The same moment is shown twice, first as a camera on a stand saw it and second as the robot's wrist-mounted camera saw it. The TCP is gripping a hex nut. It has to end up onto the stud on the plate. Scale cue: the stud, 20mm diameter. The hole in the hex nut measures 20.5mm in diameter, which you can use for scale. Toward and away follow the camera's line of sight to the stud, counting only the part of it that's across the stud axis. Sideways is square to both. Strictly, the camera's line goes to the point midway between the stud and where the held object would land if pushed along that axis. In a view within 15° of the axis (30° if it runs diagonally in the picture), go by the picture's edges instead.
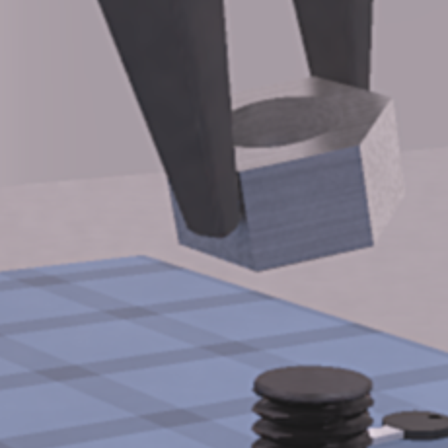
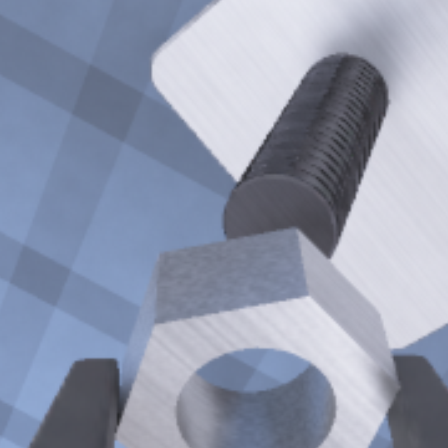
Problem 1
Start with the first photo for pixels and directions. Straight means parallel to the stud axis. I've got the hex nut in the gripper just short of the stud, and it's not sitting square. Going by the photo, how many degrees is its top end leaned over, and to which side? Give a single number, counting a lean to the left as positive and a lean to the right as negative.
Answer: 9°
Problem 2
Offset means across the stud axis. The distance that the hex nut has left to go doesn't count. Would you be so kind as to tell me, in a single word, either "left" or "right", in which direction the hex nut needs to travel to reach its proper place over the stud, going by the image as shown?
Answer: right
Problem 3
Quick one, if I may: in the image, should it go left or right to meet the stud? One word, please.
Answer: right
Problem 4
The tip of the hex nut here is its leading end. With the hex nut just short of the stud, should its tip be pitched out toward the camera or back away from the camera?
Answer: Out toward the camera
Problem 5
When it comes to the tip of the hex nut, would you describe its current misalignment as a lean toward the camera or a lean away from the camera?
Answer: Away
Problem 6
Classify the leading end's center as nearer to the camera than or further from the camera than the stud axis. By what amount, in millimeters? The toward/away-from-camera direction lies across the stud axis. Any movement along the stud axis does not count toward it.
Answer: 0 mm
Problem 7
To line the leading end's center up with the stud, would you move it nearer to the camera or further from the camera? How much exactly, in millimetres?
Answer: 0 mm
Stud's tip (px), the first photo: (313, 379)
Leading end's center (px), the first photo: (293, 220)
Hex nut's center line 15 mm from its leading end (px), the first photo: (279, 133)
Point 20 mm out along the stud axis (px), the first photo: (316, 256)
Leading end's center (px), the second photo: (250, 335)
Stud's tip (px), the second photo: (278, 230)
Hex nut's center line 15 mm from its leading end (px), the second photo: (255, 402)
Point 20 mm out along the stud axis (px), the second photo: (248, 292)
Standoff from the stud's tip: 26 mm
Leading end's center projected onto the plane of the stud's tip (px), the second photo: (289, 249)
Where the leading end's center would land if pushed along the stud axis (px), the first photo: (289, 378)
